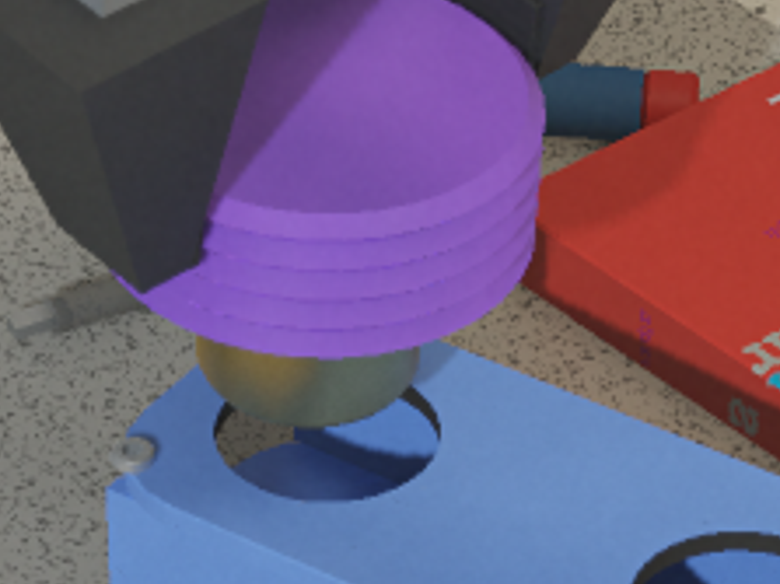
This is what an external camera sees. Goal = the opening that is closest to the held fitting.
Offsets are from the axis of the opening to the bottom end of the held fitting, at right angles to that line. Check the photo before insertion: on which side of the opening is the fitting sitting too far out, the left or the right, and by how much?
The left, 3 mm
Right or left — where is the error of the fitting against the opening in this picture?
Left
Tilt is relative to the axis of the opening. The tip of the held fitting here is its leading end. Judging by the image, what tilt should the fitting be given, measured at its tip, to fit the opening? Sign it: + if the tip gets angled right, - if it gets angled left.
2°
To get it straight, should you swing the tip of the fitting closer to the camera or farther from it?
closer
